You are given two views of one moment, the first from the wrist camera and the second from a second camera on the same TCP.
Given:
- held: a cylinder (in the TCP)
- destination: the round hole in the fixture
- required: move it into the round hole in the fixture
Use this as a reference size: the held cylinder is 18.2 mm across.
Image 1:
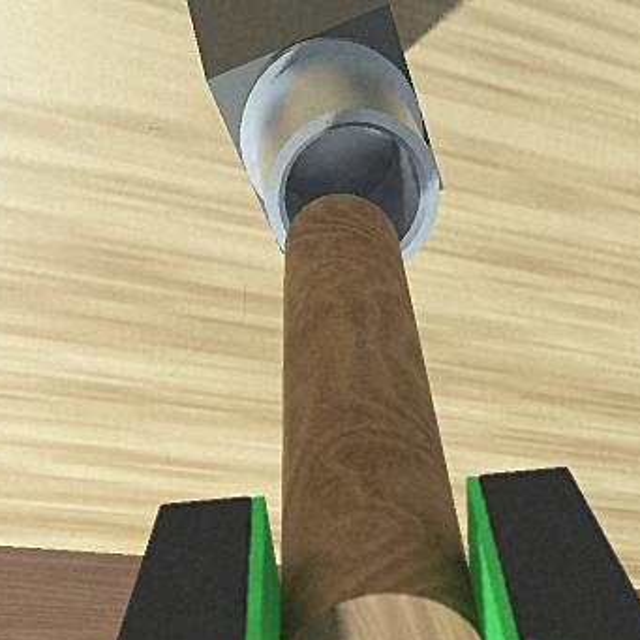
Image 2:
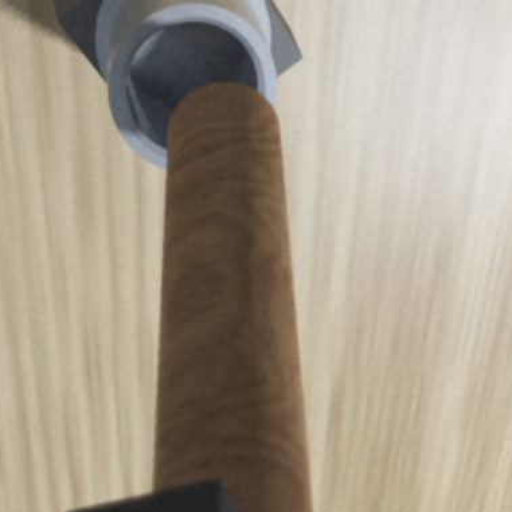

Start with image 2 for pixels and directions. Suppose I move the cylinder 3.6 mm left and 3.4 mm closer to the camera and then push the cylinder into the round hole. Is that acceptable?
Not yet. Swing the cylinder's tail end 6 degrees right and 7 degrees closer to the camera, pivoting on its leading end. Then make that move, and slide it straight in.
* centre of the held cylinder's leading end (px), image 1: (342, 254)
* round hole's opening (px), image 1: (354, 200)
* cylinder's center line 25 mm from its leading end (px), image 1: (348, 319)
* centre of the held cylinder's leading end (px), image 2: (224, 134)
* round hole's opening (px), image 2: (192, 93)
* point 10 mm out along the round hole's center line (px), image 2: (197, 117)
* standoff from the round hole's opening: 10.8 mm
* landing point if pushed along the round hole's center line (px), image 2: (217, 107)
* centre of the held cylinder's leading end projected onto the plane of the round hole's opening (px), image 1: (332, 222)

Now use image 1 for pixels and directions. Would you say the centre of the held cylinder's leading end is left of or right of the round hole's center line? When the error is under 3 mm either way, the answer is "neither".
left
